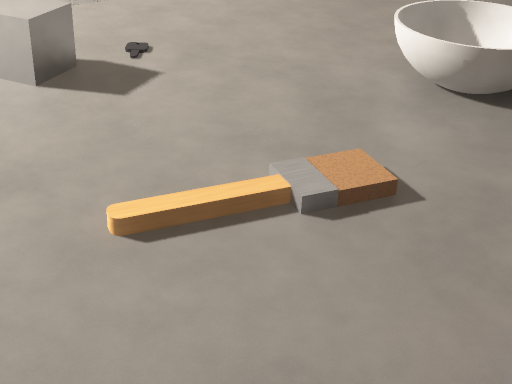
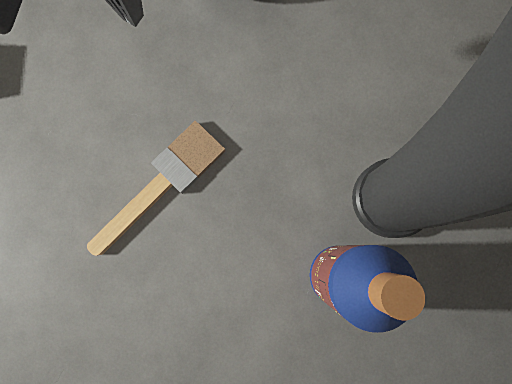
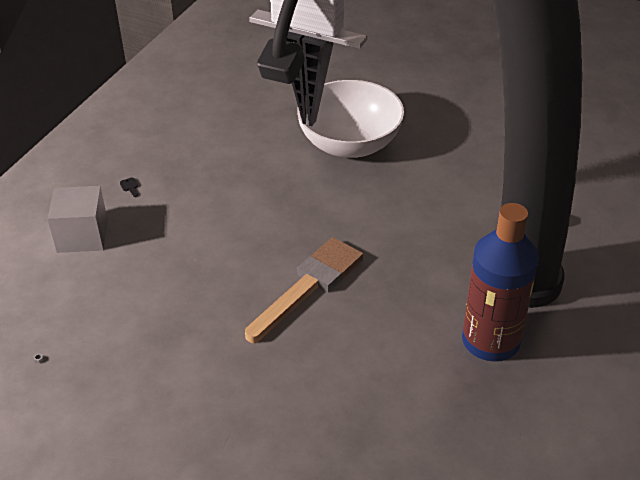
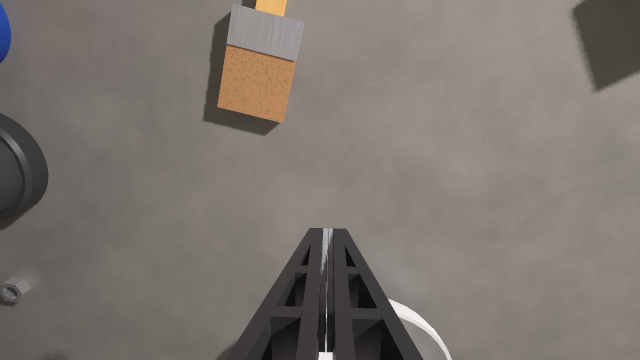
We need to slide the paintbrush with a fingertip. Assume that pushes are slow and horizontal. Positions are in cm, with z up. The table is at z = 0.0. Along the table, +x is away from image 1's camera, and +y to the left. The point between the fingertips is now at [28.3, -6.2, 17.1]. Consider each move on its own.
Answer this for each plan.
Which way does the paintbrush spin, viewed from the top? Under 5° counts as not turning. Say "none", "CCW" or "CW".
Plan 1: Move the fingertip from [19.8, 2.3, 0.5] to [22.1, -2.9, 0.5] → CW
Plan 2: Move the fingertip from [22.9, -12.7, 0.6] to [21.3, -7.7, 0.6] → none
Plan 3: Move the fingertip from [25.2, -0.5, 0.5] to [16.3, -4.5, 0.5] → CW
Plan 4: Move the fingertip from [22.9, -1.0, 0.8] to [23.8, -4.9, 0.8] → none
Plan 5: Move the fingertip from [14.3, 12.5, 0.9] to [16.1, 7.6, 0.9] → none
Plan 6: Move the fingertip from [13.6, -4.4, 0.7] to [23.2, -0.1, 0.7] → CCW
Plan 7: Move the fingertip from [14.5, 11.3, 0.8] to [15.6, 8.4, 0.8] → none
